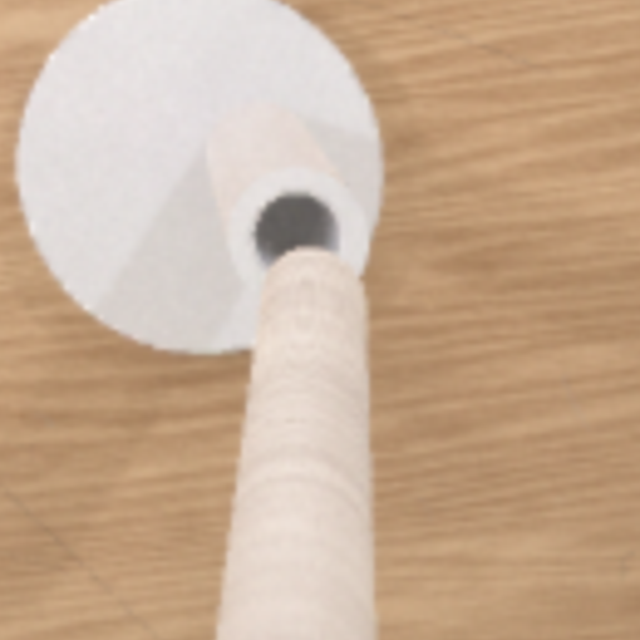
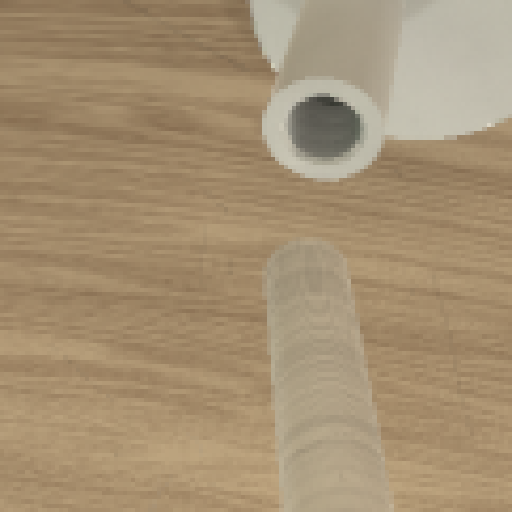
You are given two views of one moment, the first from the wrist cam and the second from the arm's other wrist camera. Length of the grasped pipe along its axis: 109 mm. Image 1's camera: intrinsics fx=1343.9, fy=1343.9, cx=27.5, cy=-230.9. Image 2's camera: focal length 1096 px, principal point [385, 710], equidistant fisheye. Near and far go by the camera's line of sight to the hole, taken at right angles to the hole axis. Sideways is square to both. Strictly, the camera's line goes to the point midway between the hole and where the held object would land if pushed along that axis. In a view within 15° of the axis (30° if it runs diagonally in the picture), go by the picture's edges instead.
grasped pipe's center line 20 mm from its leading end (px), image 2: [316, 349]
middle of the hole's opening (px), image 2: [323, 130]
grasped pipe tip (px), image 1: [313, 297]
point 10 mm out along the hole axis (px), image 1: [307, 257]
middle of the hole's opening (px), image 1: [298, 238]
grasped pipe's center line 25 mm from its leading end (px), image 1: [307, 407]
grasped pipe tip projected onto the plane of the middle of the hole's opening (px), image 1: [279, 219]
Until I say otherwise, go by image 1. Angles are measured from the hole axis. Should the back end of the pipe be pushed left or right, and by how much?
Right, 11.9°
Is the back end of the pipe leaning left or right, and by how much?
Left, 11.9°
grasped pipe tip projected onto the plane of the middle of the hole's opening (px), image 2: [334, 147]
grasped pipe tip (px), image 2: [306, 274]
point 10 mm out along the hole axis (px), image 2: [315, 158]
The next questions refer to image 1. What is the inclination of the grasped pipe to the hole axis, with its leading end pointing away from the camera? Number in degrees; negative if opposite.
-4.8
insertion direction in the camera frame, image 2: [0.08, -0.86, 0.50]
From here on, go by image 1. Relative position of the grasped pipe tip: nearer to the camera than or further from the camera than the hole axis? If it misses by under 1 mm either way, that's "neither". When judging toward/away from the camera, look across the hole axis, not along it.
nearer
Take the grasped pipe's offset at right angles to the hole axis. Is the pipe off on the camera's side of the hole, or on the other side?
the camera's side
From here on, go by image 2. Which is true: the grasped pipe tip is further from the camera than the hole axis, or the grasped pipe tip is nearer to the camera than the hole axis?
further
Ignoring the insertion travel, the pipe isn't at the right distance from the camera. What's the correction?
Bring it closer to the camera.
